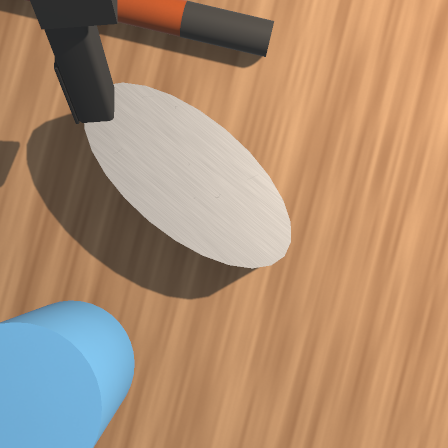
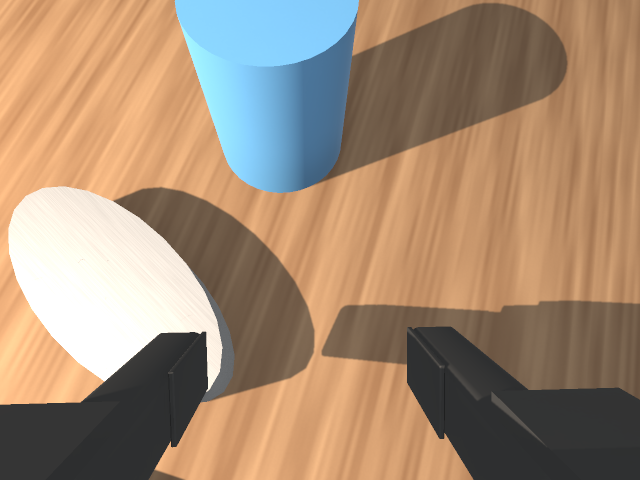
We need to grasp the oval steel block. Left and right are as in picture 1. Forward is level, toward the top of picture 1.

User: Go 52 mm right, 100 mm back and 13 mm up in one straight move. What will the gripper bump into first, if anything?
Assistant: The cylinder
